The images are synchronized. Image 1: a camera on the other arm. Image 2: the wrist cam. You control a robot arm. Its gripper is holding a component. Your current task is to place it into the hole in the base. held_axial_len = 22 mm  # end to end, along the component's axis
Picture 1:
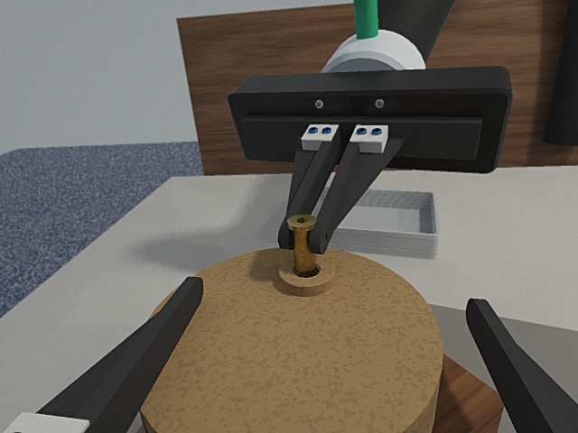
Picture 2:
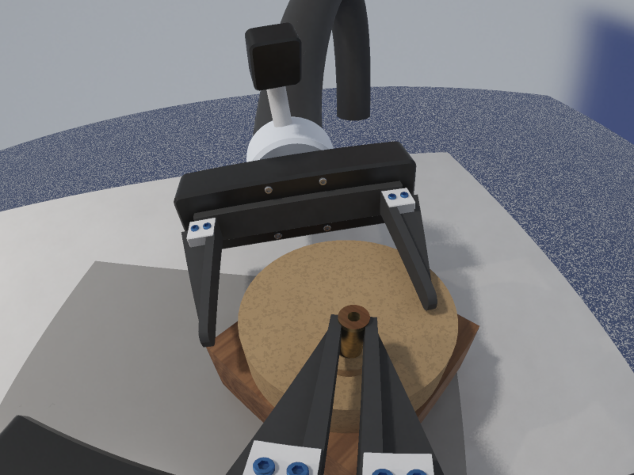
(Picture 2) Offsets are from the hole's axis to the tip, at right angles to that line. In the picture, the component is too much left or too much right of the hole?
Too much right

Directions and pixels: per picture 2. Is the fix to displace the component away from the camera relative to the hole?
Yes

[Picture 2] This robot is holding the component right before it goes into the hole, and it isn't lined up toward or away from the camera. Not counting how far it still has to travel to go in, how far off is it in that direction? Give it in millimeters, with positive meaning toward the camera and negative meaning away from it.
+2 mm
